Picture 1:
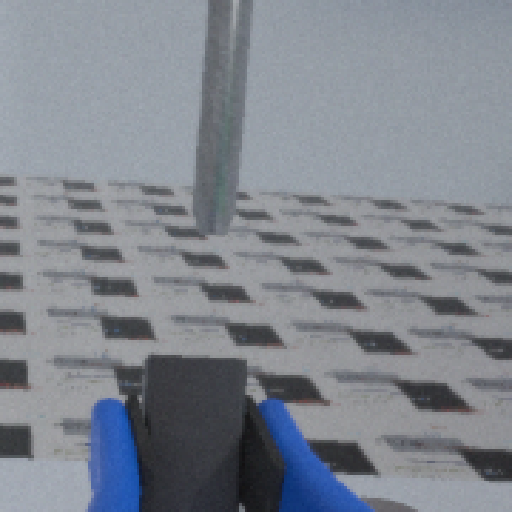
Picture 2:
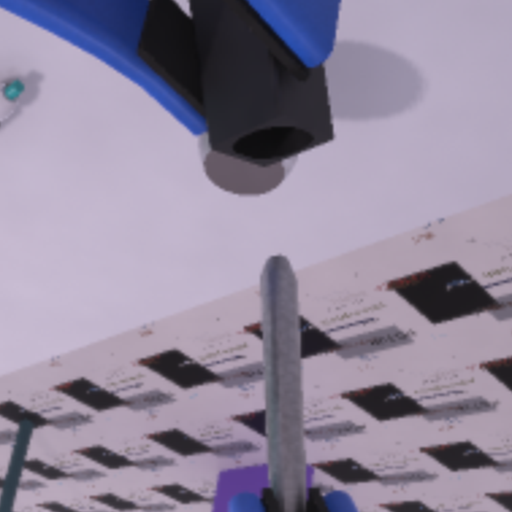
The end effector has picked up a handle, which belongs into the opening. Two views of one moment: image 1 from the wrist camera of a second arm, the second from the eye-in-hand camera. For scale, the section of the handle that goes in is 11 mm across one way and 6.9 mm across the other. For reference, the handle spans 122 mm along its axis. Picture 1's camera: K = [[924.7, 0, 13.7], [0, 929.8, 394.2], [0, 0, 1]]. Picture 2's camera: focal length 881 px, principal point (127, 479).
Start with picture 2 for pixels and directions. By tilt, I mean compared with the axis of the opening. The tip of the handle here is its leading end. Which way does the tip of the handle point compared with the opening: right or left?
Right

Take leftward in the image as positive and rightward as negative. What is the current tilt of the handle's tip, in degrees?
-5°

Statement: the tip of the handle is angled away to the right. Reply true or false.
true

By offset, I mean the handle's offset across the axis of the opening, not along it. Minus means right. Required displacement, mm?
-2.3 mm

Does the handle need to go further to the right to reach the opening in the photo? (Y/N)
Y

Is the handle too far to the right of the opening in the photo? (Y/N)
N

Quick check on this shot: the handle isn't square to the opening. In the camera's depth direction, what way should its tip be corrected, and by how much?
Toward the camera, 9°

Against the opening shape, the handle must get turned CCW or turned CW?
CCW
